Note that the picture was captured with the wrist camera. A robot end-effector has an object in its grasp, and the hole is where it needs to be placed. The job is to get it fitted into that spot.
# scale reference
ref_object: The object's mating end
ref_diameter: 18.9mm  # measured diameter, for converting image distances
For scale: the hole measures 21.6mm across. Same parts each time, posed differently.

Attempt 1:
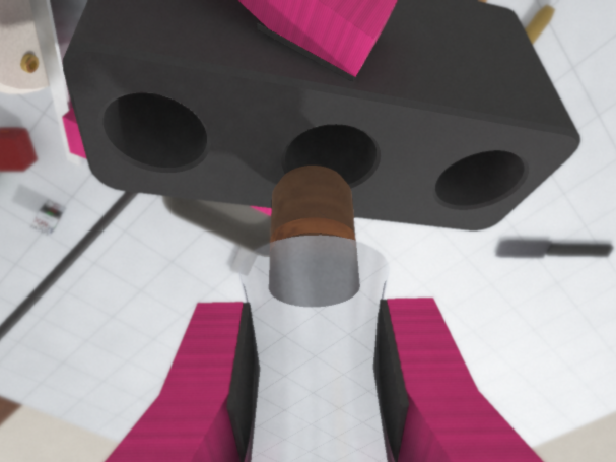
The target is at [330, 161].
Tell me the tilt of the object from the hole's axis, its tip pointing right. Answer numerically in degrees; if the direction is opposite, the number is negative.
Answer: 1
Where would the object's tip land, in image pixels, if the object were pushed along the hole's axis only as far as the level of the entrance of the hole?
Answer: [310, 176]

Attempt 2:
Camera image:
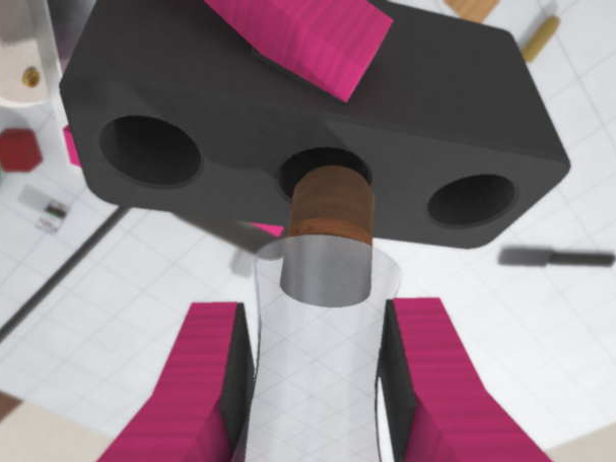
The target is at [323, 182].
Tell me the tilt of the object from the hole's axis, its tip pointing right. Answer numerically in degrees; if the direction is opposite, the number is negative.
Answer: 7
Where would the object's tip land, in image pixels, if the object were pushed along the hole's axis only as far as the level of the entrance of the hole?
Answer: [334, 184]

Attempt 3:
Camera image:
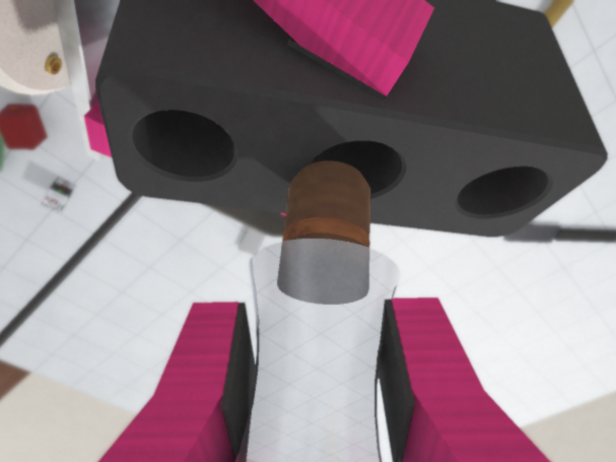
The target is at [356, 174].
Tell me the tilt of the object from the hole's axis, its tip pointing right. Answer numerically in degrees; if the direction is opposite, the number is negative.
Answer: 6
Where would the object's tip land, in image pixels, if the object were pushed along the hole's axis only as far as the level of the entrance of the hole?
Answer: [329, 175]

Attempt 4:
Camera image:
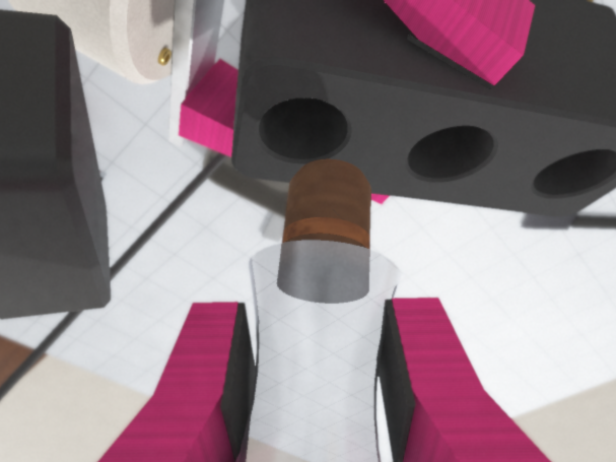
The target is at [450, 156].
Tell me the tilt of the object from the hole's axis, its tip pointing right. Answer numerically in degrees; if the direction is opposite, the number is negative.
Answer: 6
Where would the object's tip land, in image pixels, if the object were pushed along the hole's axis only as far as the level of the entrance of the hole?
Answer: [328, 139]

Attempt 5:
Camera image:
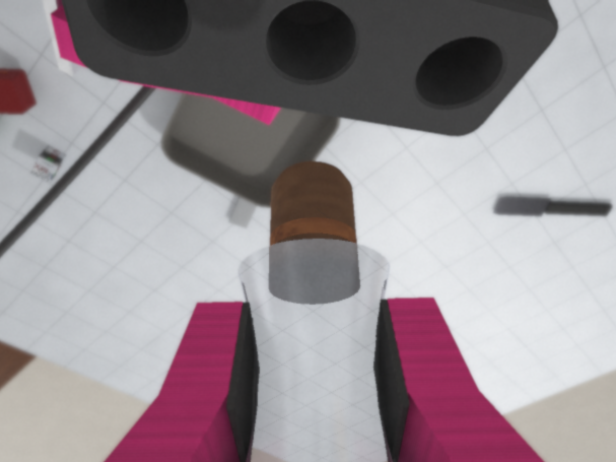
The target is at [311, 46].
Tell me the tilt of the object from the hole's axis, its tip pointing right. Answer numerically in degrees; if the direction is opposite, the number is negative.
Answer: 0
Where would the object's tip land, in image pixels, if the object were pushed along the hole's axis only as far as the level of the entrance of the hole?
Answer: [309, 92]

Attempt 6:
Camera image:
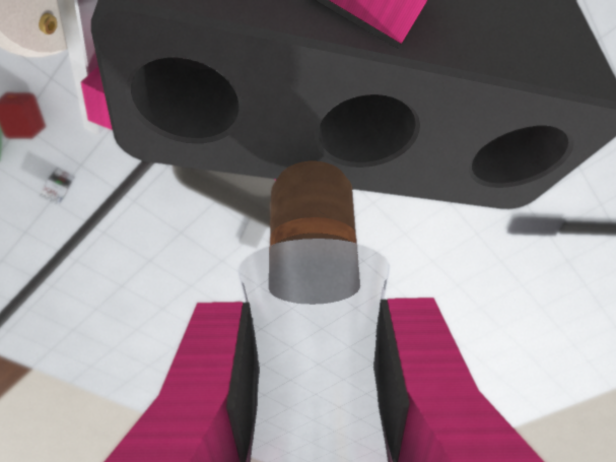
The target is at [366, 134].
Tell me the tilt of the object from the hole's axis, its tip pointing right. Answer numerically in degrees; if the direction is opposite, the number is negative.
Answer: 0
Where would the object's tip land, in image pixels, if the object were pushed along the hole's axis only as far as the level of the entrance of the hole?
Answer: [311, 160]

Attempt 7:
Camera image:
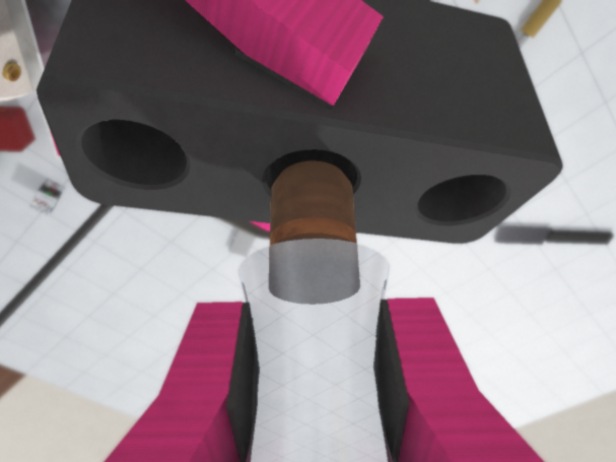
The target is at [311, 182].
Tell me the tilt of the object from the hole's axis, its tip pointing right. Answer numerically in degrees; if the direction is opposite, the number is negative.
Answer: 0
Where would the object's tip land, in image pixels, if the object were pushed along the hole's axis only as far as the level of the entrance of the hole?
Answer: [311, 182]

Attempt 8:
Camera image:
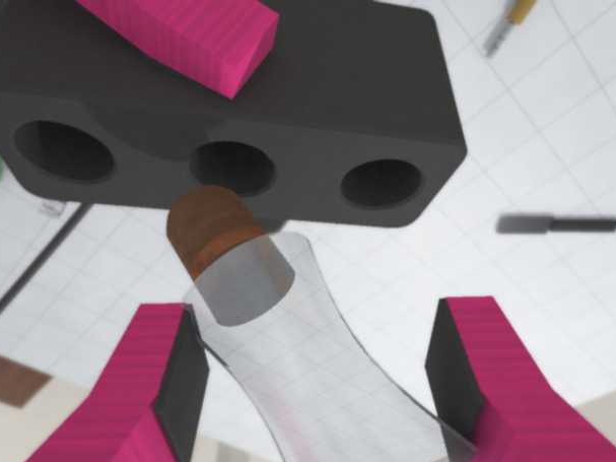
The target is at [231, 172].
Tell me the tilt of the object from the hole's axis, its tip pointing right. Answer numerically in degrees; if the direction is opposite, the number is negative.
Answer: -31
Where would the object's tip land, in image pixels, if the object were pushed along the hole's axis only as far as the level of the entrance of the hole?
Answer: [204, 168]
